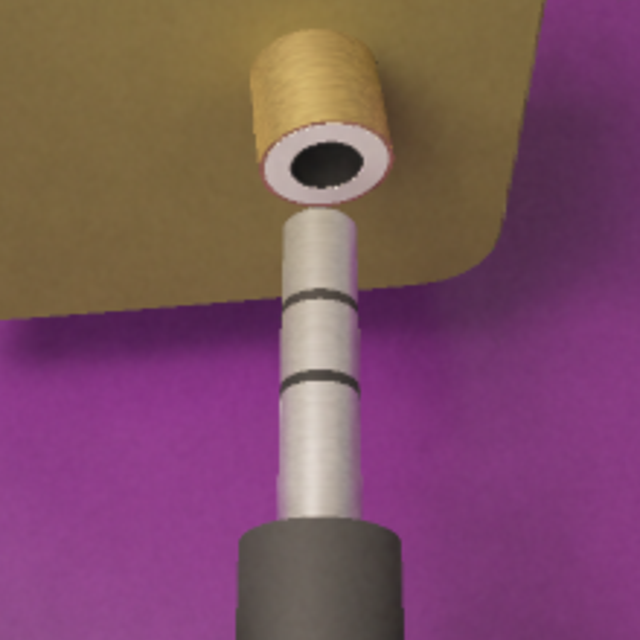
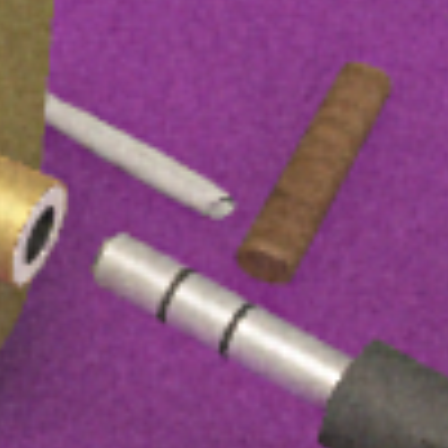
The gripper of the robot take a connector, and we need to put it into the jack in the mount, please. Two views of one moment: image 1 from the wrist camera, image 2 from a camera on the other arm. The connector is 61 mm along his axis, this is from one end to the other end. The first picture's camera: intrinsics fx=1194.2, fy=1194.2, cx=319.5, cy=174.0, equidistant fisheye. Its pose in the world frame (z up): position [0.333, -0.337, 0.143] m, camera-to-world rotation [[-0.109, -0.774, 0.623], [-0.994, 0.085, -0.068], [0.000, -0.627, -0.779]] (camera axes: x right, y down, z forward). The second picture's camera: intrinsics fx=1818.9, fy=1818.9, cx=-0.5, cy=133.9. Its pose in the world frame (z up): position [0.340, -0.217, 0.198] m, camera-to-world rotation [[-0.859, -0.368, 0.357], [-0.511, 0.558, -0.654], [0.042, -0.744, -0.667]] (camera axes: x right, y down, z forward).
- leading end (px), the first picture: (319, 222)
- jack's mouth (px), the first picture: (326, 165)
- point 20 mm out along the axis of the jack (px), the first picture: (353, 347)
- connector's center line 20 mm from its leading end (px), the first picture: (319, 427)
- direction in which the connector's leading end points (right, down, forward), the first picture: [0.00, -0.78, 0.62]
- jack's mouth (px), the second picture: (39, 234)
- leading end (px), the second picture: (104, 255)
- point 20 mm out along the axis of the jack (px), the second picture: (201, 307)
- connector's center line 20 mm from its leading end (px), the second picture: (264, 344)
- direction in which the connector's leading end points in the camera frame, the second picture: [-0.80, -0.43, 0.42]
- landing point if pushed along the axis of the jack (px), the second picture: (33, 223)
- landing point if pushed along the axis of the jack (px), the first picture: (309, 145)
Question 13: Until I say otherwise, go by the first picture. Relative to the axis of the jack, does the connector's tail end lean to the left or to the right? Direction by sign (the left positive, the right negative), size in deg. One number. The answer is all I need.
6
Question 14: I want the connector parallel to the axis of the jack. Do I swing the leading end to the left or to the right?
left
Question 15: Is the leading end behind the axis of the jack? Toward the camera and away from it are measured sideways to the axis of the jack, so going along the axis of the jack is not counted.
no
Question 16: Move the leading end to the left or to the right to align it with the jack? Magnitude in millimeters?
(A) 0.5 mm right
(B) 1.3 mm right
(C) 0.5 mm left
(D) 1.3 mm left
B
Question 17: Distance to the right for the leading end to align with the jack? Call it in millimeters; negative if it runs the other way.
1.3
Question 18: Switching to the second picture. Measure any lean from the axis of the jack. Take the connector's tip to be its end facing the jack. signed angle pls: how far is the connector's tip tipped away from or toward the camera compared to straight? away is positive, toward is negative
+4°
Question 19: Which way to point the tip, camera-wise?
Toward the camera.
